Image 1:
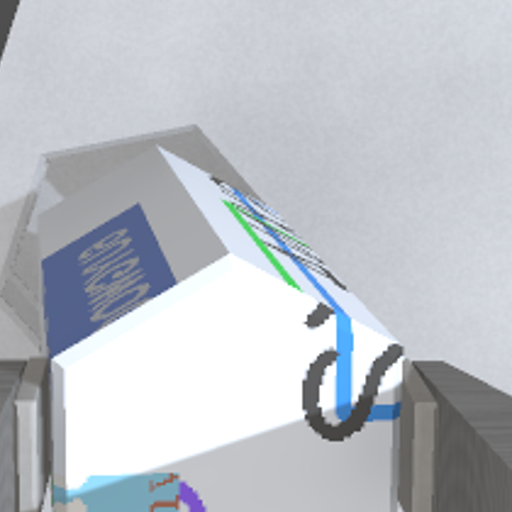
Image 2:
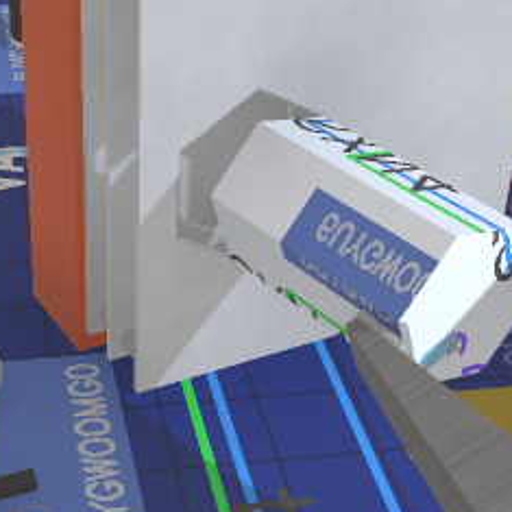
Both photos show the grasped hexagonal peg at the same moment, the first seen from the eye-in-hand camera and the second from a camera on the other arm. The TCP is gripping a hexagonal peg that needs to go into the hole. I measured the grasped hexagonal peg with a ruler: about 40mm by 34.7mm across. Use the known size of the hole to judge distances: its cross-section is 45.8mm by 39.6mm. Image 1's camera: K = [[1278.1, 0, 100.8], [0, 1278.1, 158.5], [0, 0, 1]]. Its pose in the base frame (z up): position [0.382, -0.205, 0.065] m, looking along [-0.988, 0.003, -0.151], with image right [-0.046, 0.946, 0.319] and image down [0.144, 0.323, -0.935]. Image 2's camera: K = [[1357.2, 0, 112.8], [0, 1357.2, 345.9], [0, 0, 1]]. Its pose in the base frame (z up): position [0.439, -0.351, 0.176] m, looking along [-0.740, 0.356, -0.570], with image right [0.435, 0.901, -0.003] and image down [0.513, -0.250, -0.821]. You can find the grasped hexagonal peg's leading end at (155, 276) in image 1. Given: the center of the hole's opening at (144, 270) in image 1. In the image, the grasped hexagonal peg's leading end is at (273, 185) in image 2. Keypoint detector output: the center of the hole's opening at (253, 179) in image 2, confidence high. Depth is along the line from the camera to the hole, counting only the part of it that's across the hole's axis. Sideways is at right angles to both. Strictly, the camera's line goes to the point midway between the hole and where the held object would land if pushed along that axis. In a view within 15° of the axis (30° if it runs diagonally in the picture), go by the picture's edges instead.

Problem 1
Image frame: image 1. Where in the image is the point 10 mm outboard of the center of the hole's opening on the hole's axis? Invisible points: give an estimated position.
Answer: (143, 286)
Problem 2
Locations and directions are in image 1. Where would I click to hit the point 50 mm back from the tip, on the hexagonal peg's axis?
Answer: (206, 397)
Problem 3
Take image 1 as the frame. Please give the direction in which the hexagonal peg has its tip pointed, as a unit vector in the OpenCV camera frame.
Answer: [-0.07, -0.18, 0.98]
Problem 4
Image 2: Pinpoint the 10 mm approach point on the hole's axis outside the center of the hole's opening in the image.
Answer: (274, 197)
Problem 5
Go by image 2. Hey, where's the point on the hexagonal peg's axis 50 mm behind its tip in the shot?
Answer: (419, 277)
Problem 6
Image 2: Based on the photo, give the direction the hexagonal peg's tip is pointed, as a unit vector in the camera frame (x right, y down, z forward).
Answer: [-0.54, -0.47, 0.70]
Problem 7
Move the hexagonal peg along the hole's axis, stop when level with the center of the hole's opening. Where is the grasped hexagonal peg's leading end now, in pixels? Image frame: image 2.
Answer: (258, 173)
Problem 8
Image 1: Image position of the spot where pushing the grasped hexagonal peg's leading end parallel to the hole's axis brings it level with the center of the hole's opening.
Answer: (155, 265)
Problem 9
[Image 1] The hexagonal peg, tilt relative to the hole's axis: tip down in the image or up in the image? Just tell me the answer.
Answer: up
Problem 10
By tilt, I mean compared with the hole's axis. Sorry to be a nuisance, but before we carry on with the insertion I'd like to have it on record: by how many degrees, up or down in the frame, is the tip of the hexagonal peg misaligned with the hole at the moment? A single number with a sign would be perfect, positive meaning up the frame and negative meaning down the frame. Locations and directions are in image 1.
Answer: +2°
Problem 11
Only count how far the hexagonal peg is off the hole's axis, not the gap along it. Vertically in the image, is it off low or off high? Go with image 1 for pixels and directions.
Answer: High
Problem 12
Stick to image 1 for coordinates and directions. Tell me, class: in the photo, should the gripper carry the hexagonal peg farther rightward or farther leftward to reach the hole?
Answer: It should carry it farther leftward.
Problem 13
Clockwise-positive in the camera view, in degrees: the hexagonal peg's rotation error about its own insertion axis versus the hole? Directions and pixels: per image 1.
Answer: -19°
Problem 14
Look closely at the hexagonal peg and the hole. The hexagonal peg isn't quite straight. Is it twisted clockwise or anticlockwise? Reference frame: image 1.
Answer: anticlockwise
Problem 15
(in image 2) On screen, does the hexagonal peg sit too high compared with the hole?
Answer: Yes
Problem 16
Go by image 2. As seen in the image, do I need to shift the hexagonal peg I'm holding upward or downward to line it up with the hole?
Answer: downward
